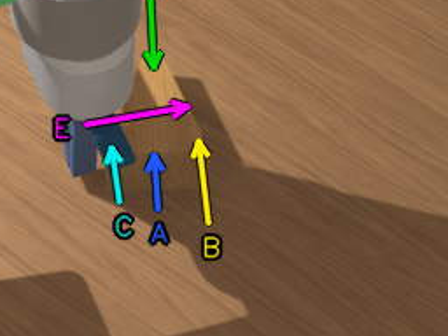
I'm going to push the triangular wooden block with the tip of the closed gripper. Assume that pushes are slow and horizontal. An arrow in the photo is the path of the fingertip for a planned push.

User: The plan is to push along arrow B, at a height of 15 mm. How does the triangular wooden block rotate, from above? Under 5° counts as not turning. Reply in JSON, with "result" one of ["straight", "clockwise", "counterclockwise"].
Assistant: {"result": "counterclockwise"}
